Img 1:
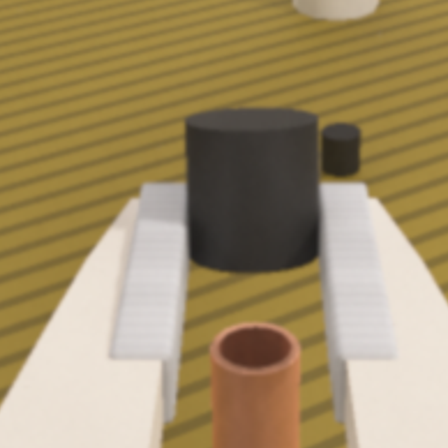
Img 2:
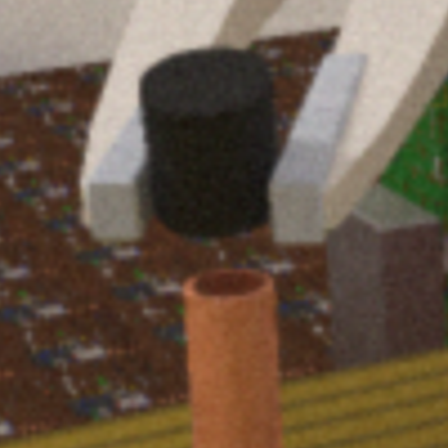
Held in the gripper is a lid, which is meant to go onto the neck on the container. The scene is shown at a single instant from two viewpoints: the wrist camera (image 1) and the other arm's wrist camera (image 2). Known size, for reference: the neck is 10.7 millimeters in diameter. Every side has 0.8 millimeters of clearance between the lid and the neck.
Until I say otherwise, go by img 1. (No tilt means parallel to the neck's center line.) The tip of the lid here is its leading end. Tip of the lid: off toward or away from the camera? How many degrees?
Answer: Toward, 15°
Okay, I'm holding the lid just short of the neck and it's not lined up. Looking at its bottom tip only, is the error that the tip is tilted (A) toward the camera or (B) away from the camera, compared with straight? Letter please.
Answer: A
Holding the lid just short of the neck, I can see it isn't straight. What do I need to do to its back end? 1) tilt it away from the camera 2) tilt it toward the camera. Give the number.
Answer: 2
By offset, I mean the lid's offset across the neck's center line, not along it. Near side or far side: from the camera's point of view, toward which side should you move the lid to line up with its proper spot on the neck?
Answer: Near side
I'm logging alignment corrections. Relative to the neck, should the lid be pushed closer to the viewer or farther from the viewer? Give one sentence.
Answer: It should be pushed closer to the viewer.
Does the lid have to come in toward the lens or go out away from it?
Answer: in
